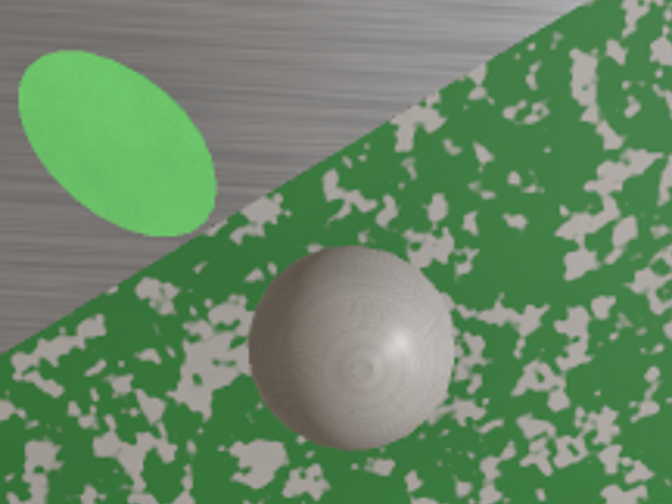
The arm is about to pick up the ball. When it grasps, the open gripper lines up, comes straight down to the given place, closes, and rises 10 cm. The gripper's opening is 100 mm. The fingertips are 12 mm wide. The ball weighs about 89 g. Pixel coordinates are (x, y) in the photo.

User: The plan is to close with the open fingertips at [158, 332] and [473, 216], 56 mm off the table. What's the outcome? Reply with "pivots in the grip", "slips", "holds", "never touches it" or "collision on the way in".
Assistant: never touches it
